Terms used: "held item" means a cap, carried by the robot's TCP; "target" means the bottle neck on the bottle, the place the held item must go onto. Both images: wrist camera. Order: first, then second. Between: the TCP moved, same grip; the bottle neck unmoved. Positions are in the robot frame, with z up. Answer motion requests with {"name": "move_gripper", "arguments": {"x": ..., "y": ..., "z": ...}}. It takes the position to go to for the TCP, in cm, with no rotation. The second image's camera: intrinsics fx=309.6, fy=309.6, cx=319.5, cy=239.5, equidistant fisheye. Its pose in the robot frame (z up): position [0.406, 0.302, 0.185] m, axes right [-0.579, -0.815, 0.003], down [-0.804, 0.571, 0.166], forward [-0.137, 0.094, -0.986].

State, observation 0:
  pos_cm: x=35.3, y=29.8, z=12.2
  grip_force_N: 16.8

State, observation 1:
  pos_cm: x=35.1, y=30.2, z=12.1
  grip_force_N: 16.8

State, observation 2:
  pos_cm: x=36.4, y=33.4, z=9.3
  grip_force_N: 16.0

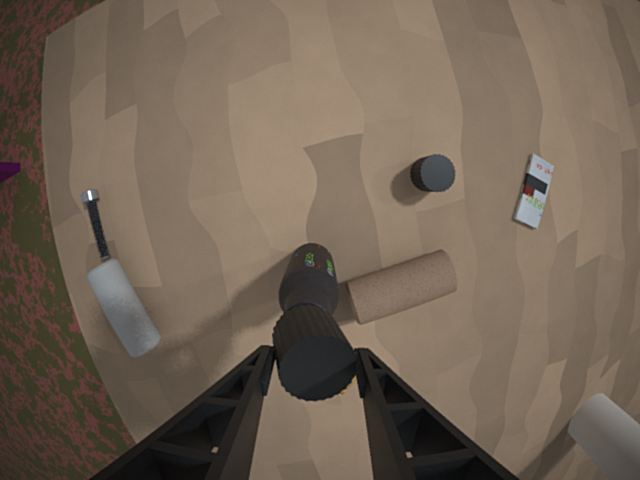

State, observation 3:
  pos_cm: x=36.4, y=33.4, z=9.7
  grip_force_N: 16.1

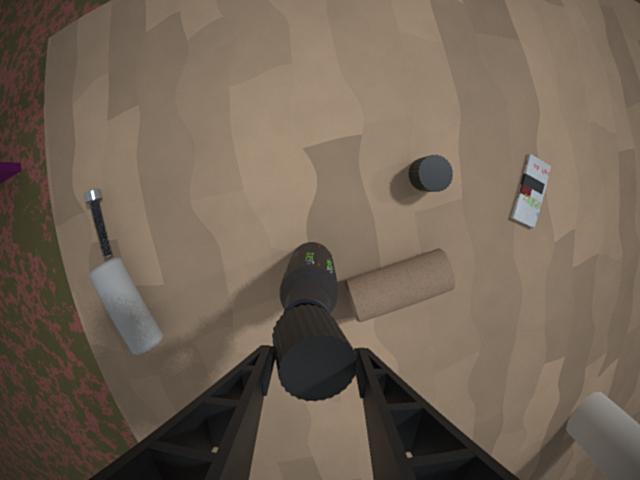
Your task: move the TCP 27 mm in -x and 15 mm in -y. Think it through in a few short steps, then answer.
Now at x=36.4, y=33.4, z=9.7
Move by x=-2.7, y=-1.5, z=0.0
x: 36.4 - 2.7 = 33.7
y: 33.4 - 1.5 = 31.9
z: 9.7 + 0.0 = 9.7
=> {"name": "move_gripper", "arguments": {"x": 33.7, "y": 31.9, "z": 9.7}}
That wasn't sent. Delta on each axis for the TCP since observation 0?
x=1.1, y=3.6, z=-2.5
